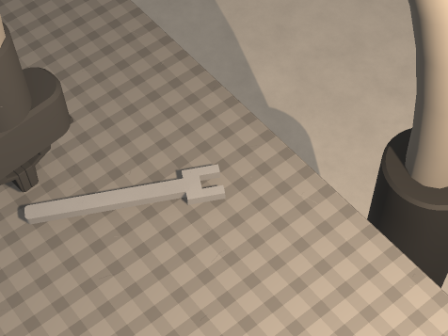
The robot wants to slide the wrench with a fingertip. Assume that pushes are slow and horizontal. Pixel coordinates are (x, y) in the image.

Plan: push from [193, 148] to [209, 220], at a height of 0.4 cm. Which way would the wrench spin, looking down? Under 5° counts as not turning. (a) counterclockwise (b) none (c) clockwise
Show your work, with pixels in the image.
In the image, it goes mostly down.
The center of mass is at [133, 196].
The push's line passes right of the center of mass.
Pushing down, right of the center of mass, turns it clockwise.
Answer: c
